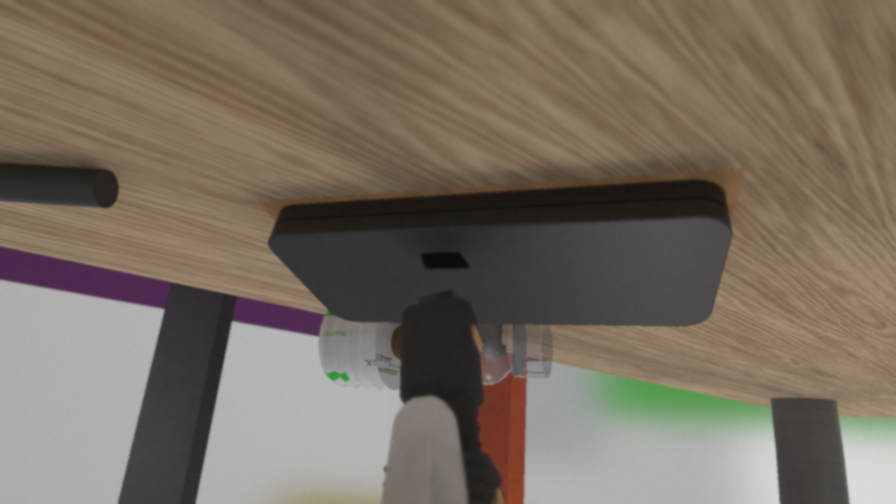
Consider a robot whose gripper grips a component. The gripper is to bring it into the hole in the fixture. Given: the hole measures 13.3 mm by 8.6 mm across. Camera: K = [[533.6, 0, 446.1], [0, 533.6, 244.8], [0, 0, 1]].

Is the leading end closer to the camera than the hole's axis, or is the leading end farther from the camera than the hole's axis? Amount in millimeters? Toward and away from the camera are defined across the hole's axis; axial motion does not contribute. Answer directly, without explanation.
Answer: 5.5 mm farther
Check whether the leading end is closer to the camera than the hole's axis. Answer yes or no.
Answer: no
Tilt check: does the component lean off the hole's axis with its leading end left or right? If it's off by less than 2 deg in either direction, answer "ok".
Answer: left
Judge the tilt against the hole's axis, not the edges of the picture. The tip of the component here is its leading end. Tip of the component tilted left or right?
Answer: Left
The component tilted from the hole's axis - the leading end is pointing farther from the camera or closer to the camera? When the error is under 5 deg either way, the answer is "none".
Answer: farther
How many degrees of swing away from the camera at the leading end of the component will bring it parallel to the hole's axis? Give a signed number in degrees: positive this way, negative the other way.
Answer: -13
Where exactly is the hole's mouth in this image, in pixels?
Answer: (443,261)
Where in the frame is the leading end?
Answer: (439,301)
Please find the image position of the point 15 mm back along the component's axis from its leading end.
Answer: (440,347)
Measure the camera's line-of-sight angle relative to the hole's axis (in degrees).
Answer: 59
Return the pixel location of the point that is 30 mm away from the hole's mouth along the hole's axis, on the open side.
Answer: (425,364)
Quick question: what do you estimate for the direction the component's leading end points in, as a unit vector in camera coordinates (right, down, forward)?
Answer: [-0.04, -0.71, 0.70]
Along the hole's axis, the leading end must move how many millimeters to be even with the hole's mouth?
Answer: 9.8 mm
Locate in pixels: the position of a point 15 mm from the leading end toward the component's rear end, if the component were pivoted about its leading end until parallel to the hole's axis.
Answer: (430,352)
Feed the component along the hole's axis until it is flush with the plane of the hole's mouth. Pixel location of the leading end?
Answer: (444,271)
